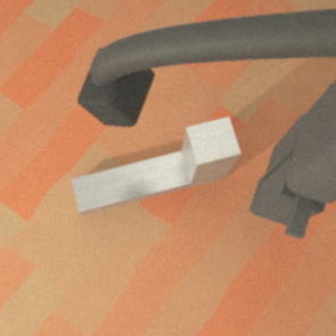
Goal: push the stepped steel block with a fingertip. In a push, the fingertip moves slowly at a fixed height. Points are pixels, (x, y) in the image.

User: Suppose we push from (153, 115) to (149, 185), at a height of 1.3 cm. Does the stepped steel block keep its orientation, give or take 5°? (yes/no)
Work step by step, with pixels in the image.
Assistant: In the image, it goes mostly down.
The center of mass is at (175, 167).
The push's line passes left of the center of mass.
Pushing down, left of the center of mass, turns it counterclockwise.
Answer: no
